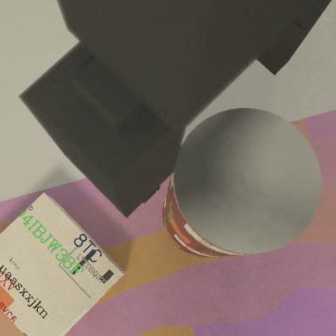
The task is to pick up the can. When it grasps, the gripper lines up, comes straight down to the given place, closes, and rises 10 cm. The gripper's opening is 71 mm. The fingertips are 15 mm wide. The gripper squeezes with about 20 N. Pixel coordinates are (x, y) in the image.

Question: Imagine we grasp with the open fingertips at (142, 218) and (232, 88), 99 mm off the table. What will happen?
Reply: It slips out as the fingers close.
